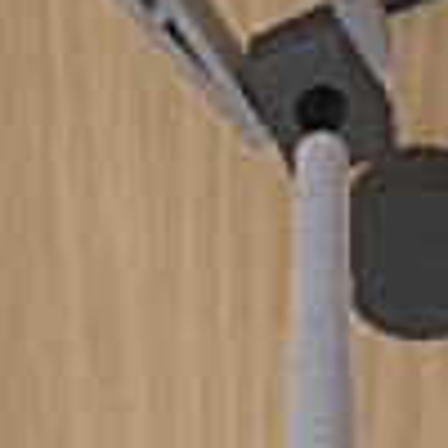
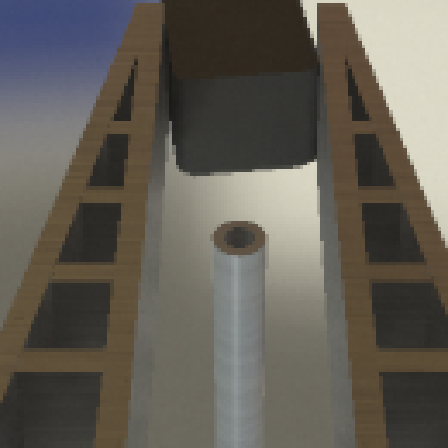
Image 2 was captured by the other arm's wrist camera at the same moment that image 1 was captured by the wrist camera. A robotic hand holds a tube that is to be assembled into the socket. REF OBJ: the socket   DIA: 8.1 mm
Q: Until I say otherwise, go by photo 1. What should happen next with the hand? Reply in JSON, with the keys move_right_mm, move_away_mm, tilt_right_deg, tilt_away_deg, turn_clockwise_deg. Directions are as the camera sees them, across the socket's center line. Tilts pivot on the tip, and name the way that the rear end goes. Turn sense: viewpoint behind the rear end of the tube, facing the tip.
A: {"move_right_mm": 0.0, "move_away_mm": 0.0, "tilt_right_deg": 0, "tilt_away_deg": 0, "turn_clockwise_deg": 0}
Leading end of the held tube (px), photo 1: (321, 157)
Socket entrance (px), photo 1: (322, 112)
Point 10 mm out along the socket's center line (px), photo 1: (321, 137)
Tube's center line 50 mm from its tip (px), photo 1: (321, 313)
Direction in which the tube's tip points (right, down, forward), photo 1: [0.01, -0.59, 0.81]
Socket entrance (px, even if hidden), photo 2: (239, 131)
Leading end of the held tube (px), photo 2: (239, 237)
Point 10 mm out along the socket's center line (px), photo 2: (239, 192)
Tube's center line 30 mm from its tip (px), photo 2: (239, 390)
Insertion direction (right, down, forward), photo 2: [0.00, -0.81, -0.59]
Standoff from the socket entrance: 18.0 mm
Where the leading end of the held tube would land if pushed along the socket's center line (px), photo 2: (239, 131)
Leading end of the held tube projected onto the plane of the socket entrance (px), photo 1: (322, 112)
